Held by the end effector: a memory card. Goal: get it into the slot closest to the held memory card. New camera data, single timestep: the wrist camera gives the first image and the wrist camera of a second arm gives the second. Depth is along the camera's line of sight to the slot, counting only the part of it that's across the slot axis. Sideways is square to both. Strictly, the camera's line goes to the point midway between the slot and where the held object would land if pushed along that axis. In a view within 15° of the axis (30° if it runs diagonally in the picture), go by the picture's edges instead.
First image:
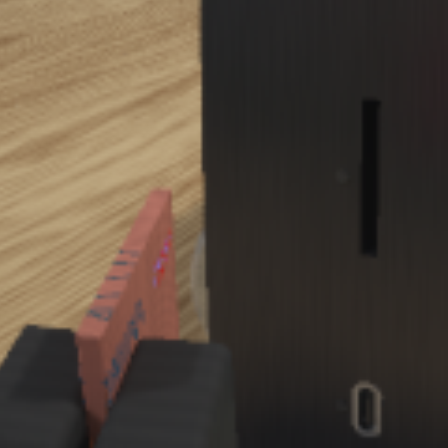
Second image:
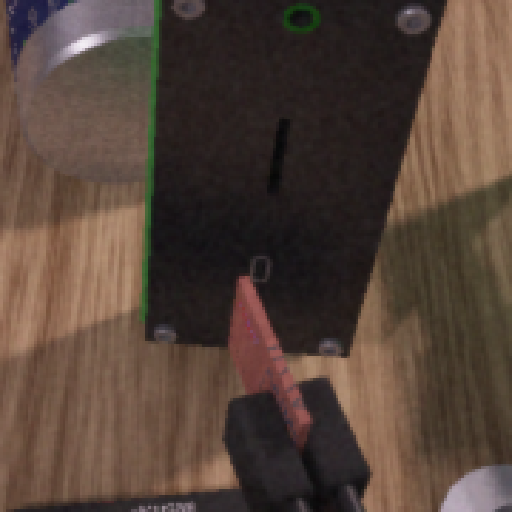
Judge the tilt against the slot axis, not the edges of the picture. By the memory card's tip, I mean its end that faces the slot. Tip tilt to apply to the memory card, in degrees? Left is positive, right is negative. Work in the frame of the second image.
-21°
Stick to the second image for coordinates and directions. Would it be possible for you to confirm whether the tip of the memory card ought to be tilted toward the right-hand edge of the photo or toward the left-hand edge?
It ought to be tilted toward the right-hand edge.
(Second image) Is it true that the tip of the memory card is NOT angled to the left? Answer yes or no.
no
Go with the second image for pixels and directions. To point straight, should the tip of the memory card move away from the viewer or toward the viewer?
away
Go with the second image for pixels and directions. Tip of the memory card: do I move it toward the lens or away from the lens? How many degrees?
Away from the lens, 3°
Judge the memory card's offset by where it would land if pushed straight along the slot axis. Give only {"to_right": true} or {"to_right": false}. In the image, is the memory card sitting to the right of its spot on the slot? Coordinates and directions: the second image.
{"to_right": false}
